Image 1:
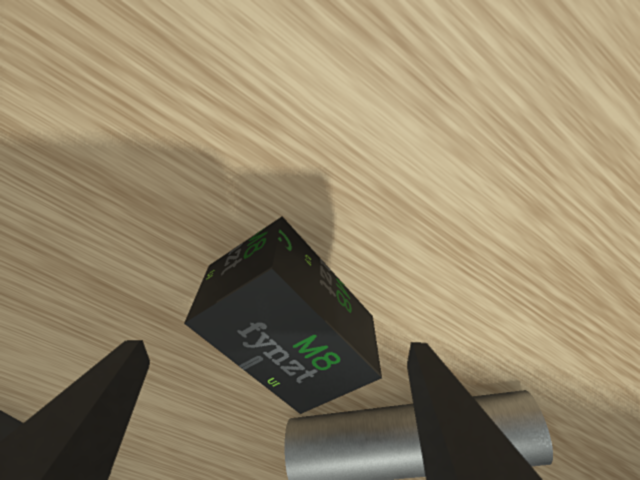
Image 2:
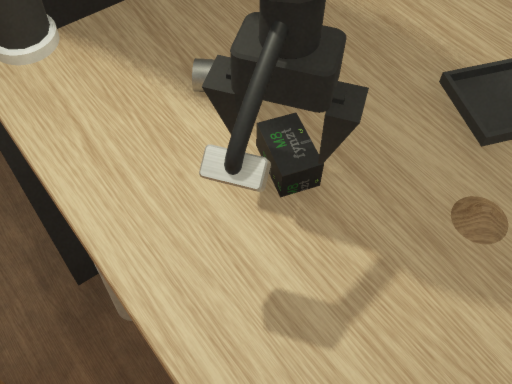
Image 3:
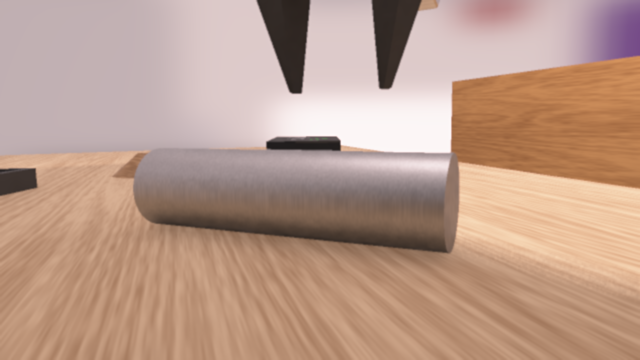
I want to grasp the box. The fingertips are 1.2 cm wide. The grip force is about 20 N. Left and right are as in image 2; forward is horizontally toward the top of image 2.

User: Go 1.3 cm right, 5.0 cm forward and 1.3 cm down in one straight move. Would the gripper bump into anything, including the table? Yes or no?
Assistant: No
